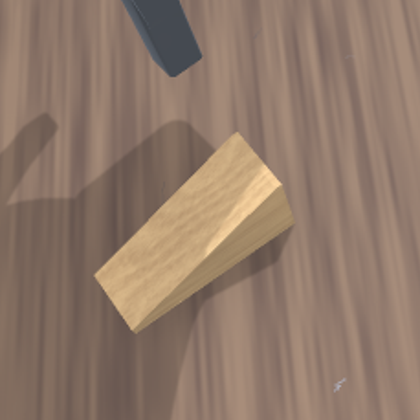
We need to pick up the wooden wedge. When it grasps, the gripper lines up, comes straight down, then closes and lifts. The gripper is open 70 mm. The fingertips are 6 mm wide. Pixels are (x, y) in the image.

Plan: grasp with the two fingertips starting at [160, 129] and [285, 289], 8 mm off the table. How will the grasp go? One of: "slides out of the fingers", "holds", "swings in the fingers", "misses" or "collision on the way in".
holds
